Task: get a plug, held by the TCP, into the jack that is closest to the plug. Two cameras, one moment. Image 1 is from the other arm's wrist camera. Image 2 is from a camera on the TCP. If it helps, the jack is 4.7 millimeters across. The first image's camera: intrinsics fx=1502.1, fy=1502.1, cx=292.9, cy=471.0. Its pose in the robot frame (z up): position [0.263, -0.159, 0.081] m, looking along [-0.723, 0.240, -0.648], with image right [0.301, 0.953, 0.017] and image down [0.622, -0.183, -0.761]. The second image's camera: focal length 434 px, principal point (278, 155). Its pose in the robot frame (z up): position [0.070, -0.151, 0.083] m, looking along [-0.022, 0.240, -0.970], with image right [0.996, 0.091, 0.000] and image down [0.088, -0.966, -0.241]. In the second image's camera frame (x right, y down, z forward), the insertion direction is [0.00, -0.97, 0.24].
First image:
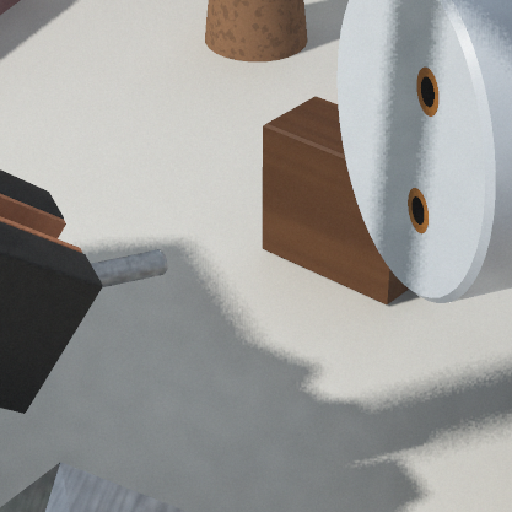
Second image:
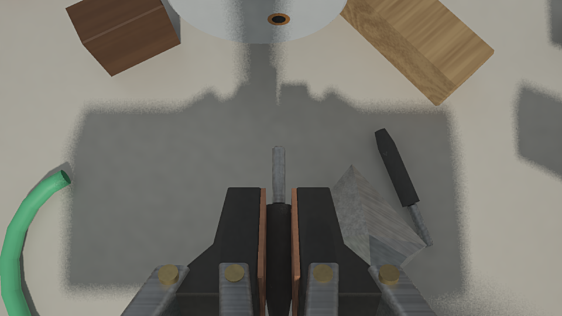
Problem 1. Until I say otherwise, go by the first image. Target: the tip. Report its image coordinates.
(164, 261)

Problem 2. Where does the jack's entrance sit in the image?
(418, 210)

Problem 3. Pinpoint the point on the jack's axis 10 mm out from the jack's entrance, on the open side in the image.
(363, 222)

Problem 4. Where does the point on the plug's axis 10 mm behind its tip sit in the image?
(103, 274)

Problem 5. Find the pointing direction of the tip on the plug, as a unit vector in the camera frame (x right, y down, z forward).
[0.92, -0.24, 0.30]

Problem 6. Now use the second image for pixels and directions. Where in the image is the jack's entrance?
(278, 19)

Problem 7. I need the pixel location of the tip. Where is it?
(278, 146)

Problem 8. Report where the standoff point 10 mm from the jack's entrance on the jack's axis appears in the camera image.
(278, 46)

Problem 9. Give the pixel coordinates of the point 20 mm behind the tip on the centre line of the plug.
(278, 211)

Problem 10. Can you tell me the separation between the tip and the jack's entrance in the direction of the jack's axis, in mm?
44

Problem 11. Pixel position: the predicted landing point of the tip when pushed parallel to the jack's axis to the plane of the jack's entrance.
(278, 18)

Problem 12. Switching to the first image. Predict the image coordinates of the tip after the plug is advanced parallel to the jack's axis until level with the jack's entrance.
(418, 208)

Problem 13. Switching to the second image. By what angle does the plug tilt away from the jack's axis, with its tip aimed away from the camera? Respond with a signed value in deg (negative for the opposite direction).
0
